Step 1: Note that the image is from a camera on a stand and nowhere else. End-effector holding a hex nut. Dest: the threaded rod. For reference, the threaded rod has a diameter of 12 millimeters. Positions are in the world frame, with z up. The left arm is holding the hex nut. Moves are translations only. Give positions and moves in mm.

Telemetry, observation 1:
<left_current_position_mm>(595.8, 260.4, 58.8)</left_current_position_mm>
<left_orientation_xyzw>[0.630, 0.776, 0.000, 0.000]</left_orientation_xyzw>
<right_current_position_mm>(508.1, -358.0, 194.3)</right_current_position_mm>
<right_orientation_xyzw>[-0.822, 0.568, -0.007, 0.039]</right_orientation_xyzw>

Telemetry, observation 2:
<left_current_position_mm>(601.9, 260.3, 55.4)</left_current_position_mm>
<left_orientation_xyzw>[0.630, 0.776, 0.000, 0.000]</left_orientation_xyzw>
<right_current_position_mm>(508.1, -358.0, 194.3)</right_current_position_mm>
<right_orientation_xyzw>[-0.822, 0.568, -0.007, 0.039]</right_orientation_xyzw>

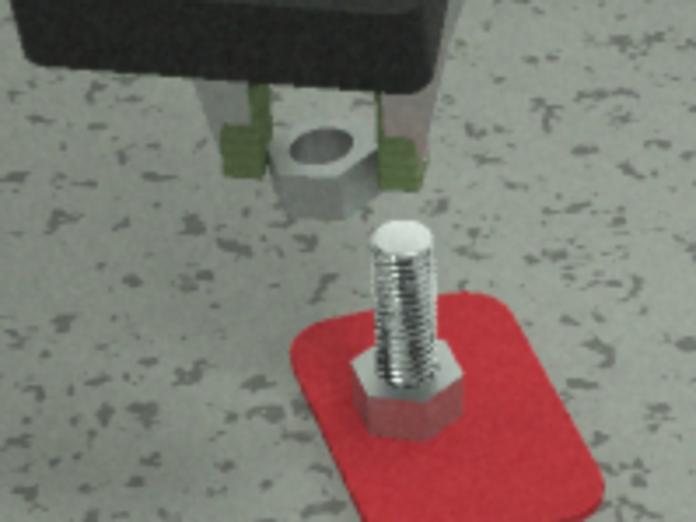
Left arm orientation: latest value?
[0.630, 0.776, 0.000, 0.000]
